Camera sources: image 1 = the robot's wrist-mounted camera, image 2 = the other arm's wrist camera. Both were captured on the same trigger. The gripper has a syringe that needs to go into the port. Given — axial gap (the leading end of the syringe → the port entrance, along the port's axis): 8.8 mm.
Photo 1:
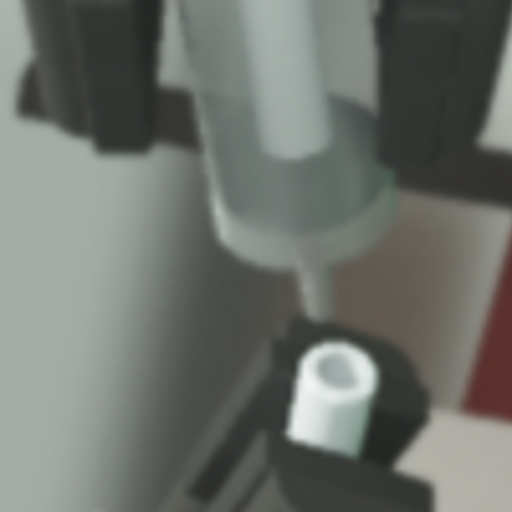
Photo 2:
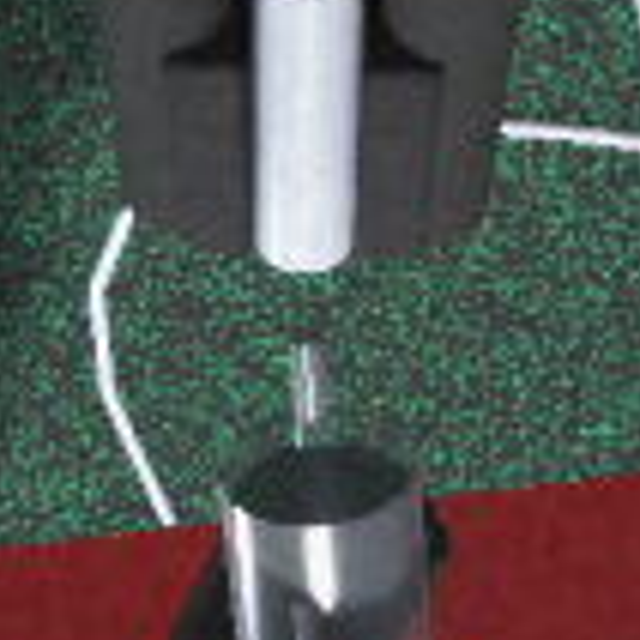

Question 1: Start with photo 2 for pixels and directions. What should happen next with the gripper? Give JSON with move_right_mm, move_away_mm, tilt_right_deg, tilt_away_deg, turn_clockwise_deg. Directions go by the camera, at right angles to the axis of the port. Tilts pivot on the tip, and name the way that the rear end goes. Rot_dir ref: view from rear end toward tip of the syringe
{"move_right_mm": -0.3, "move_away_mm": 3.3, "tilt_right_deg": -6, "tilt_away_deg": 15, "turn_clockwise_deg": 0}
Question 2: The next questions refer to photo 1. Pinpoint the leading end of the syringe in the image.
(321, 311)
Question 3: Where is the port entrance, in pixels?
(340, 370)
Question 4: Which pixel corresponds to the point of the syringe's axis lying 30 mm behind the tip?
(287, 81)
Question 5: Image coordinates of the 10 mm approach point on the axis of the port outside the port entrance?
(353, 310)
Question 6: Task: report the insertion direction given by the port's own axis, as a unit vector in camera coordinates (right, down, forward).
[-0.13, 0.78, 0.61]
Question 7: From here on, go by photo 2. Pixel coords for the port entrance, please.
(305, 242)
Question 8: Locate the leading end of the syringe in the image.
(306, 339)
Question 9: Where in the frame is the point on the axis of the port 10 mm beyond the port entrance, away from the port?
(303, 321)
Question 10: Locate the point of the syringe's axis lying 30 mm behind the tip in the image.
(331, 601)
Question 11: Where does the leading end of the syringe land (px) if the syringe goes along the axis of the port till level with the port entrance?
(307, 269)
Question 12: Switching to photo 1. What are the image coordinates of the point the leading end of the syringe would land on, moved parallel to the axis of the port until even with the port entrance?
(311, 365)
